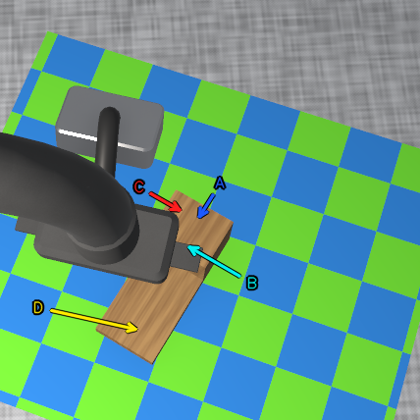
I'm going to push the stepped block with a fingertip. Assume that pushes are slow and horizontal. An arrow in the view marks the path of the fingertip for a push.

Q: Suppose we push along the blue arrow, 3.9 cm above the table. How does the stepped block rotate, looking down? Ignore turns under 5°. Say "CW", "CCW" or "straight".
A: straight
